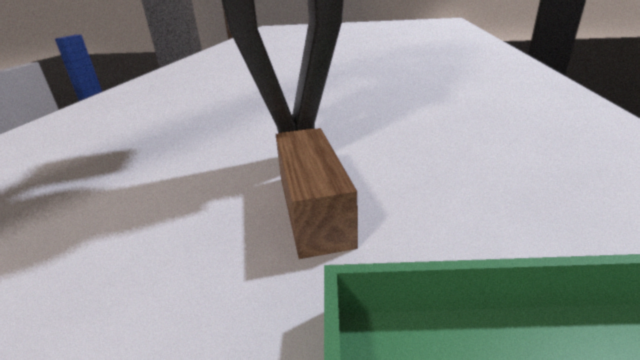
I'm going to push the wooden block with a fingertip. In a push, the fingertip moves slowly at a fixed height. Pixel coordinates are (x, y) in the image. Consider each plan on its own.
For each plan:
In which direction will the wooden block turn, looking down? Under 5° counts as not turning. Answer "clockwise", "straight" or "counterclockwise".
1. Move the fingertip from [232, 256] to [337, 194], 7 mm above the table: counterclockwise
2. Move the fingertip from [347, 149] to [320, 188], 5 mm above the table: counterclockwise
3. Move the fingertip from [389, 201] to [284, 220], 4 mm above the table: clockwise
